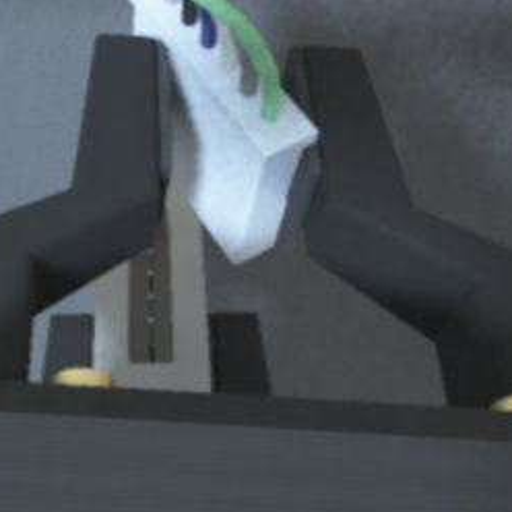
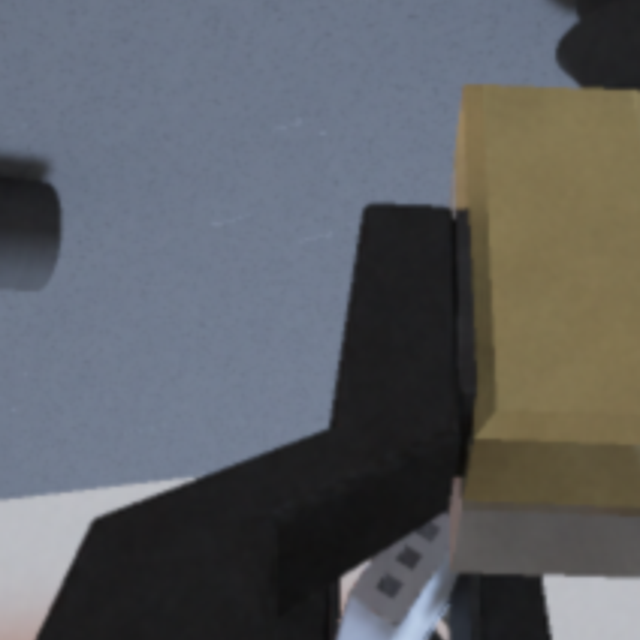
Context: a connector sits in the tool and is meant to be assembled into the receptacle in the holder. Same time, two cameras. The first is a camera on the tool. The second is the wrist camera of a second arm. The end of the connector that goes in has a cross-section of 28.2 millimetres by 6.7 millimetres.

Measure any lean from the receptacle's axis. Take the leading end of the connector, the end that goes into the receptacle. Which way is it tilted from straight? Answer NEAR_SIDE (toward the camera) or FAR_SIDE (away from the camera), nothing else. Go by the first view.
FAR_SIDE

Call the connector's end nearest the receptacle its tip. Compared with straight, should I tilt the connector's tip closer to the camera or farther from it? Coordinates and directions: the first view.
Closer to the camera.

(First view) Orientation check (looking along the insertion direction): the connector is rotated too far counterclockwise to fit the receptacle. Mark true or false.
True

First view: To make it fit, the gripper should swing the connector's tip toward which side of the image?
Right

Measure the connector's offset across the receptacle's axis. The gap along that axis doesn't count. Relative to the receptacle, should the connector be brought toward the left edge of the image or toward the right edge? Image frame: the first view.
It should be brought toward the left edge.

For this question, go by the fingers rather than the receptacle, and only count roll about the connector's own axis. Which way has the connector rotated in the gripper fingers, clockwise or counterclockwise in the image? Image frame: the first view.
Counterclockwise

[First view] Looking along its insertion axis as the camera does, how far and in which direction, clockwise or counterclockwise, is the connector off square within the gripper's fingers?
It's 31° counterclockwise off square in the fingers.
